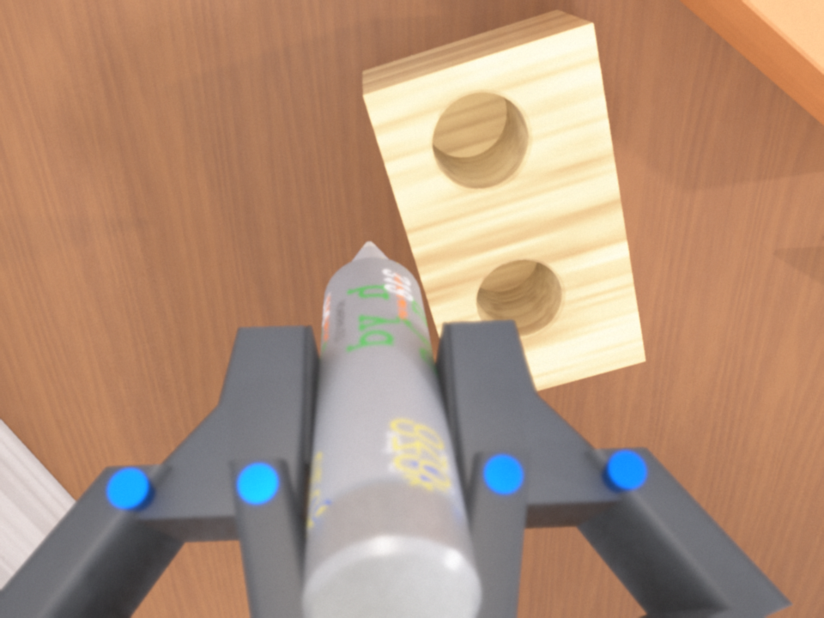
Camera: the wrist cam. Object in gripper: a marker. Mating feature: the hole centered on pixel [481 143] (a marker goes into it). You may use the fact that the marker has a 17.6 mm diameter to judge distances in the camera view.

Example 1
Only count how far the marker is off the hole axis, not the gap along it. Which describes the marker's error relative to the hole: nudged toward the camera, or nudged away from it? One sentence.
It's nudged away from the camera.

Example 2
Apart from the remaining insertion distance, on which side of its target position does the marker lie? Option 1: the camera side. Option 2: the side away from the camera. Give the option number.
2

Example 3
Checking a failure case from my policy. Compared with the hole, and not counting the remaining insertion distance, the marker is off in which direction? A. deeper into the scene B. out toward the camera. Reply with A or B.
A

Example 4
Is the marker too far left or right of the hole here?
left

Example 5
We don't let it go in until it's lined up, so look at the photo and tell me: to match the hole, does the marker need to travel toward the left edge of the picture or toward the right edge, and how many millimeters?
Toward the right edge, 28.3 mm
